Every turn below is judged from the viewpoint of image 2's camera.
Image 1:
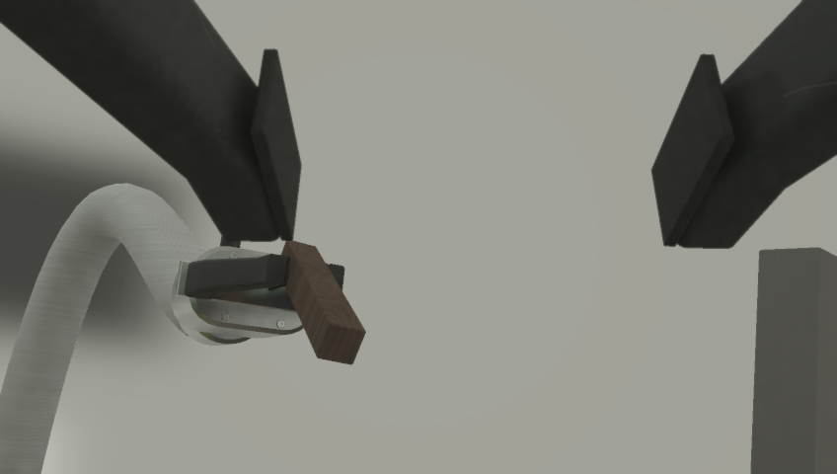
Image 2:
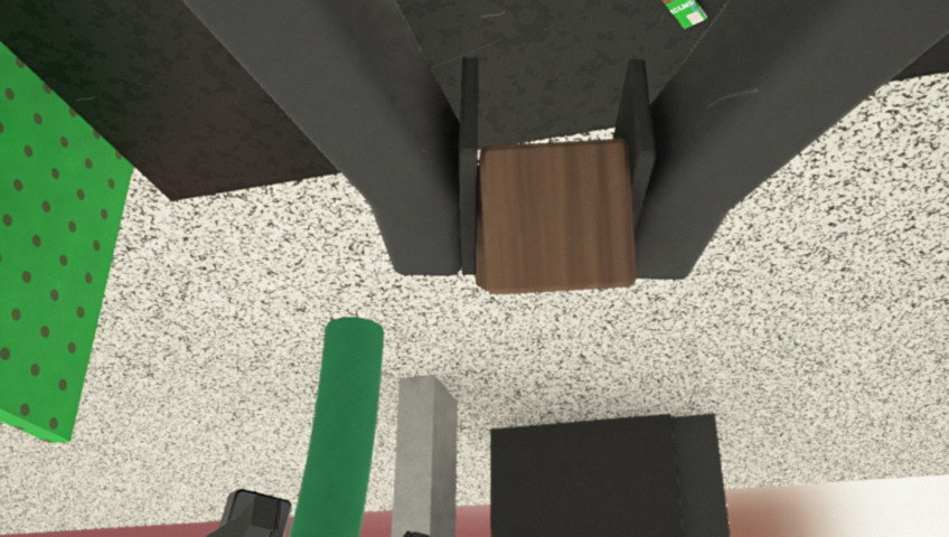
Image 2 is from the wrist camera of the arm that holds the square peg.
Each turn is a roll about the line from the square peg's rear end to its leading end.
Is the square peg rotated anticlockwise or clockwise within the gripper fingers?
Anticlockwise
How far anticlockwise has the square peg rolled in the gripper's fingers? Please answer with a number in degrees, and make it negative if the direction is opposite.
4
